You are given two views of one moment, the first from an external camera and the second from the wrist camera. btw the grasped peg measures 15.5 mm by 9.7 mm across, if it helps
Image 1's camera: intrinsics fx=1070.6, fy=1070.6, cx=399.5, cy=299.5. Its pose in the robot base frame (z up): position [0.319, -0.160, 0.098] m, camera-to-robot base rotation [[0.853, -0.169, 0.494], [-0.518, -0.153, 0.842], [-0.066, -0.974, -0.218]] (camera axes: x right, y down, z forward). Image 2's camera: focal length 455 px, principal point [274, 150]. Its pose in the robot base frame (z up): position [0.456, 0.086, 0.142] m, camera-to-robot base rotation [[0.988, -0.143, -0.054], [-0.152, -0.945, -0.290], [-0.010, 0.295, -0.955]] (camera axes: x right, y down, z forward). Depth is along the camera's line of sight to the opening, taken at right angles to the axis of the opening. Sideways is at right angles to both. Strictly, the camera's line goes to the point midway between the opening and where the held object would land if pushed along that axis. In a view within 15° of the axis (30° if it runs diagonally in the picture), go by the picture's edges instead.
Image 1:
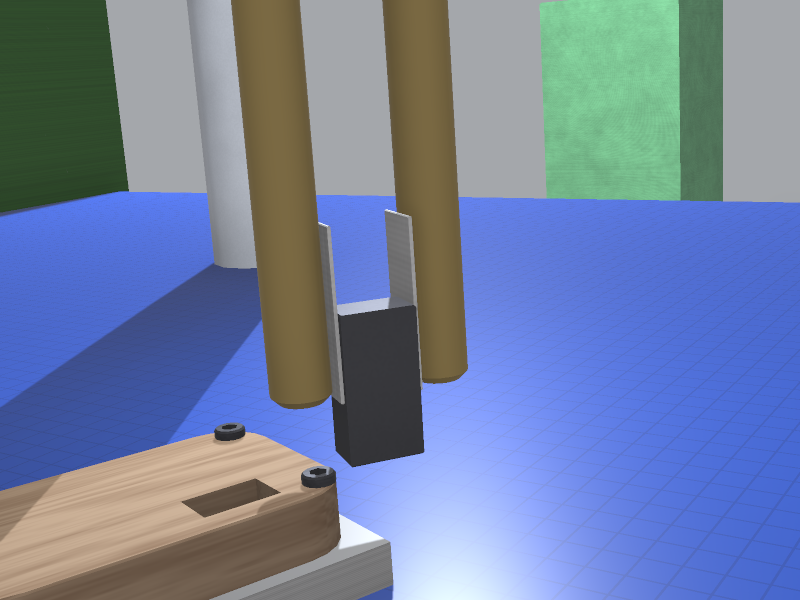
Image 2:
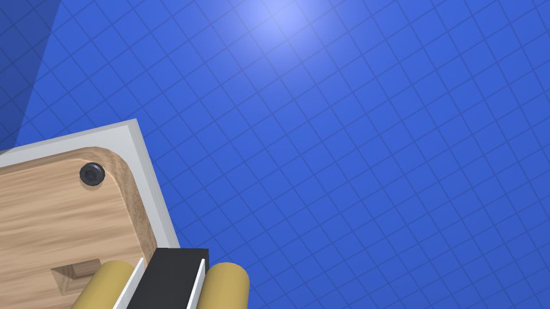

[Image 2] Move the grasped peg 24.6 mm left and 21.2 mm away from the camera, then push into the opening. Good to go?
No. Turn the grasped peg 14.6° counterclockwise, as seen from its rear end. Then make that move, and slide it straight in.
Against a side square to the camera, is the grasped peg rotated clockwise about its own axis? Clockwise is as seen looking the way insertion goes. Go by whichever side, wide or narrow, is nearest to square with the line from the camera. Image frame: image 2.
no
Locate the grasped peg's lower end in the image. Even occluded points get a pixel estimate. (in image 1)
[379, 453]
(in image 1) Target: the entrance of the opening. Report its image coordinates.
[231, 497]
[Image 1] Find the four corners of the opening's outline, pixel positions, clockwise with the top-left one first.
[180, 501], [255, 478], [281, 492], [204, 517]
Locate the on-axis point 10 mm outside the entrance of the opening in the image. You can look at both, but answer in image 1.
[225, 446]
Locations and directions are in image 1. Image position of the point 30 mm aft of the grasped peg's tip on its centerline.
[370, 308]
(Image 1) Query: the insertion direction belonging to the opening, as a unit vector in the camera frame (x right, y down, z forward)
[0.07, 0.97, 0.22]
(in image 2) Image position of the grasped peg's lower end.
[183, 261]
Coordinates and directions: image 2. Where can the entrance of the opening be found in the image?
[80, 277]
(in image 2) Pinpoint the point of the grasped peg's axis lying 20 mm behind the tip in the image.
[168, 303]
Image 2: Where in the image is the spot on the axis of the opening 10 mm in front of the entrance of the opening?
[65, 297]
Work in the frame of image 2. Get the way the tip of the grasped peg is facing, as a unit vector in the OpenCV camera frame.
[0.01, -0.30, 0.95]
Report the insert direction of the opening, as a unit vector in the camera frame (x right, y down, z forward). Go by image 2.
[0.01, -0.30, 0.96]
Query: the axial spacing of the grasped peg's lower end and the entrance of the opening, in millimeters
0.2 mm
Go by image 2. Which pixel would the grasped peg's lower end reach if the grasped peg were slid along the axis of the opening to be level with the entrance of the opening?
[183, 261]
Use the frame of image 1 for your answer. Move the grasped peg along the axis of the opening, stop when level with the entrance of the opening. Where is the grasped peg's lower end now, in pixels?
[379, 454]
